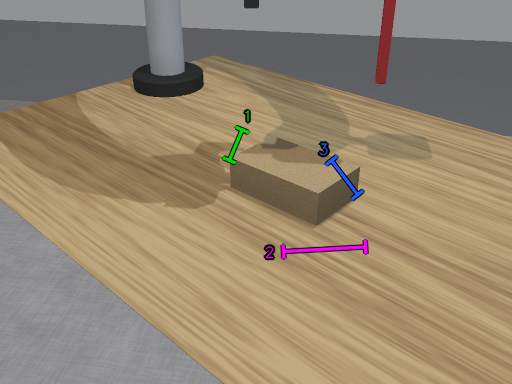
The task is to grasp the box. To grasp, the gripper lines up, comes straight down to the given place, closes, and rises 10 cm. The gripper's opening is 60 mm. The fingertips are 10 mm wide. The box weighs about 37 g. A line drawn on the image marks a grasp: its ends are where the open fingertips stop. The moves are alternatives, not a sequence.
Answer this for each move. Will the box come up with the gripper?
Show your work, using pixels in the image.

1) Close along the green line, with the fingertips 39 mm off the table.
Open fingertips: (229, 160) and (242, 129)
Way in: clear.
Between the pads: nothing. They close 11 mm short of it.
Answer: No

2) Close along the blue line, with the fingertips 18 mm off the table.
Open fingertips: (331, 160) and (357, 194)
Way in: clear.
The fingers overlap it by 10 mm from their tips.
They meet a corner or a slope.
That's too steep for friction to hold.
Answer: No
